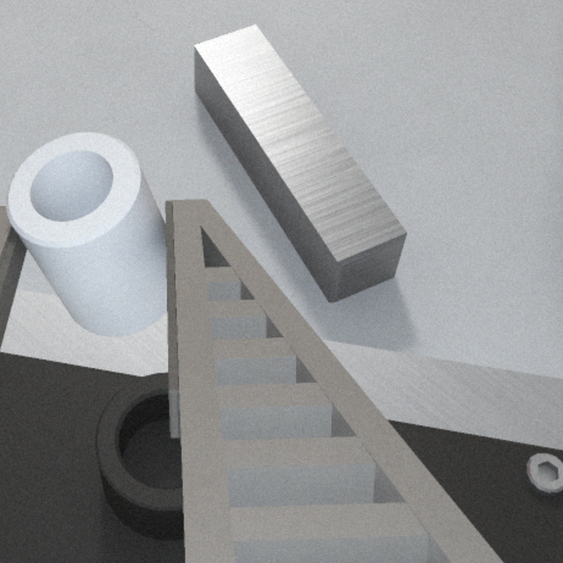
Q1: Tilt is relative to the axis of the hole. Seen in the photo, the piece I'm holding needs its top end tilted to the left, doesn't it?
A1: No
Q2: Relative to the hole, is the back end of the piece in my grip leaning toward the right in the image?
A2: No
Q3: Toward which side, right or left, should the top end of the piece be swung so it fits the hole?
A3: right
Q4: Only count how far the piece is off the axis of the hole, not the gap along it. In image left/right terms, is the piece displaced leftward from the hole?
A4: Yes
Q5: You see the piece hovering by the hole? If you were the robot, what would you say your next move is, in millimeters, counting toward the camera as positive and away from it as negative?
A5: +0.6 mm
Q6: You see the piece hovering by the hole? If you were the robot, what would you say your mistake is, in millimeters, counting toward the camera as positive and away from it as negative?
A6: -0.6 mm
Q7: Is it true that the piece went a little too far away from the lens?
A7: Yes
